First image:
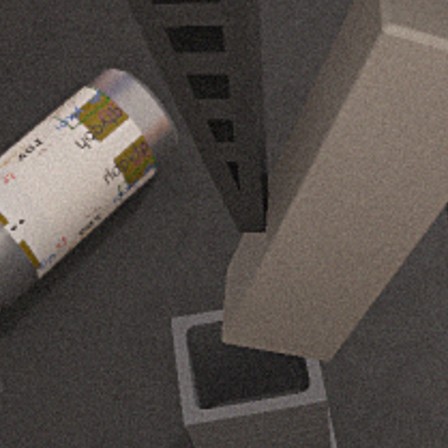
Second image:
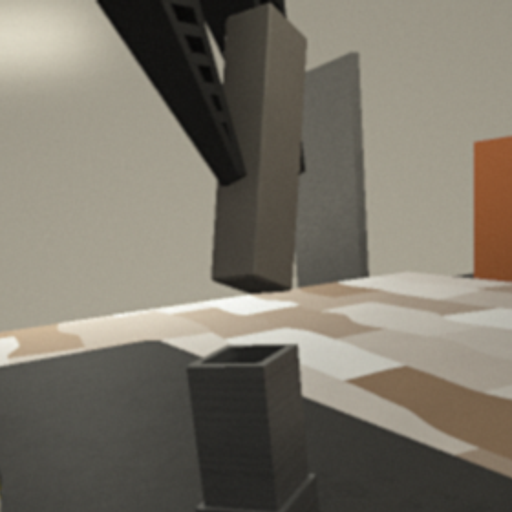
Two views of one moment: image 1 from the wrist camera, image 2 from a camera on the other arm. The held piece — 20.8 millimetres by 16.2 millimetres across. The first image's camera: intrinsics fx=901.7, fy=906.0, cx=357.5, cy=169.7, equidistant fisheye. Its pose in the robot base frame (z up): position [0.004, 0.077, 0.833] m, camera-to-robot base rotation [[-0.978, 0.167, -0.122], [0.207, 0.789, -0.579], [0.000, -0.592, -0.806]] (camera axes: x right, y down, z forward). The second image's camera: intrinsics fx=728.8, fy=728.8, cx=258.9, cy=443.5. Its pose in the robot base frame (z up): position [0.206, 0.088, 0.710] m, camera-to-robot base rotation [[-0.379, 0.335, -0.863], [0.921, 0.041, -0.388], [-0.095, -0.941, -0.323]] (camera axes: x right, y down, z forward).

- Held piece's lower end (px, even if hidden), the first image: [277, 315]
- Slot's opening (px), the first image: [246, 358]
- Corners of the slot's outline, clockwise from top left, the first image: [184, 327], [295, 307], [312, 390], [195, 411]
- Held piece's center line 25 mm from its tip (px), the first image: [320, 242]
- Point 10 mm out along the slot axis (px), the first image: [240, 337]
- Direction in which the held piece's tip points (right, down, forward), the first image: [-0.35, 0.60, 0.72]
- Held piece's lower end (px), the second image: [252, 286]
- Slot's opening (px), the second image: [244, 354]
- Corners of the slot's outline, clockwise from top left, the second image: [197, 364], [231, 346], [287, 345], [258, 363]
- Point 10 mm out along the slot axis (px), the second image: [240, 321]
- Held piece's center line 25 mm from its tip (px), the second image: [257, 203]
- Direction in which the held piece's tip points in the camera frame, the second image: [-0.06, 1.00, 0.00]
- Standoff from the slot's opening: 18.9 mm
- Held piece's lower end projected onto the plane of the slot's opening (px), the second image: [258, 348]
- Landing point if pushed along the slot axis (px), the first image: [284, 358]

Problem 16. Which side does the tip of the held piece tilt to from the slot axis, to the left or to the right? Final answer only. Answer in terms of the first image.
Left

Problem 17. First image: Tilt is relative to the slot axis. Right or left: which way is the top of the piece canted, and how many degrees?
Right, 21 degrees

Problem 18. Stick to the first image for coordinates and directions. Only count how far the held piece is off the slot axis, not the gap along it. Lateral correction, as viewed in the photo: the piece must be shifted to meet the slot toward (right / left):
Left

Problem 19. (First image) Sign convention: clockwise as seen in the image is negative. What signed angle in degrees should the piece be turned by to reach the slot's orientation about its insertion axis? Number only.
12

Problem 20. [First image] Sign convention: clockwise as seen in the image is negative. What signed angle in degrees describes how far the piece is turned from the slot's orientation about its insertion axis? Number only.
-12

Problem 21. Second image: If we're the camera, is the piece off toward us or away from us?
away from us

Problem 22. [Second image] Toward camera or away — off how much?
6.5 mm away from the camera.
